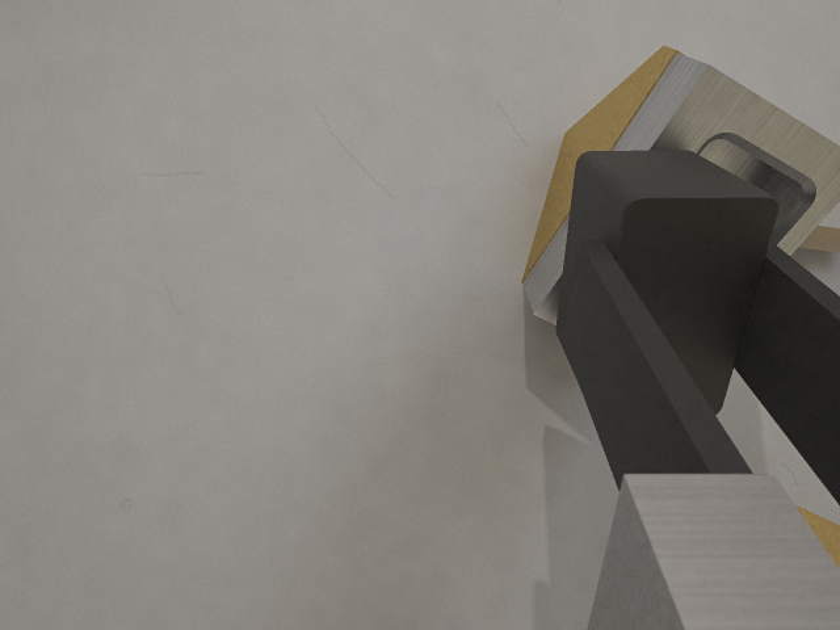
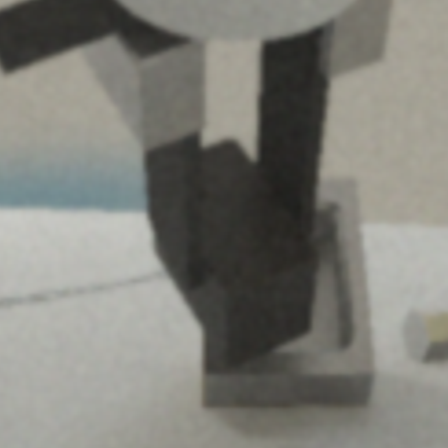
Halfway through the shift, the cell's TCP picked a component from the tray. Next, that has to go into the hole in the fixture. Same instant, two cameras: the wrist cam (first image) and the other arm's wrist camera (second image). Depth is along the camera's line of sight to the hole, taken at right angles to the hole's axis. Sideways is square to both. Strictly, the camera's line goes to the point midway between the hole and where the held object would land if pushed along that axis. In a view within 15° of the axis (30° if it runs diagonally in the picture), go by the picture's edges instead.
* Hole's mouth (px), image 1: (696, 252)
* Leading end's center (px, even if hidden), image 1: (621, 251)
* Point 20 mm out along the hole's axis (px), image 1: (732, 290)
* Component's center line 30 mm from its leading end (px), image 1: (669, 309)
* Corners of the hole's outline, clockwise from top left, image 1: (719, 135), (814, 191), (678, 348), (590, 306)
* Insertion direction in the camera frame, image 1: [0.00, -0.51, 0.86]
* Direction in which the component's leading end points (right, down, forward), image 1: [-0.02, -0.47, 0.88]
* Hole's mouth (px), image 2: (293, 273)
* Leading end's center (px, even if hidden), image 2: (230, 288)
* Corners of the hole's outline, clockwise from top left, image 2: (242, 205), (336, 205), (348, 345), (246, 346)
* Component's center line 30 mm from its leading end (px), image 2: (231, 220)
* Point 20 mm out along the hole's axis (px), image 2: (297, 232)
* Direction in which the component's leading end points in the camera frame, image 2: [0.02, 0.55, 0.83]
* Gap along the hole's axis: 3.5 mm
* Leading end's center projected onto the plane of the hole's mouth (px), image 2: (230, 295)
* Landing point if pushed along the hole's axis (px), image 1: (617, 245)
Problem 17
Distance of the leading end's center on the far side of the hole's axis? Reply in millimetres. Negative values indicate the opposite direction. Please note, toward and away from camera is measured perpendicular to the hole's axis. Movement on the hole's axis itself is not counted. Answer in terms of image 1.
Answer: -14.8
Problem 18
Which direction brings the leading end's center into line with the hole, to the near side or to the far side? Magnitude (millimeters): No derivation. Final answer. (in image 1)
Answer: Far side, 14.8 mm
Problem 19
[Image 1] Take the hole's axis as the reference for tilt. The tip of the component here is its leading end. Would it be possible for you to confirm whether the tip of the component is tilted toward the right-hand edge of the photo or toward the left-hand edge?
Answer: It is tilted toward the left-hand edge.
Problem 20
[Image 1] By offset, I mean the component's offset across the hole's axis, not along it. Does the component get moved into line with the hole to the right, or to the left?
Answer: right
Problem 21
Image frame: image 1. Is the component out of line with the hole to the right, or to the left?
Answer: left
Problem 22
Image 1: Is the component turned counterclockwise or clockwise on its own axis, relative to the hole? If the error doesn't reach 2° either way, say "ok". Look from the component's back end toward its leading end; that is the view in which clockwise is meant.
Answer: Counterclockwise
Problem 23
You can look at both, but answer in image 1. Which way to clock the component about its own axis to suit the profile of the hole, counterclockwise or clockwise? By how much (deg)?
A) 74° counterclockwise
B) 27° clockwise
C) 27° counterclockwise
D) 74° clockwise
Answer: B
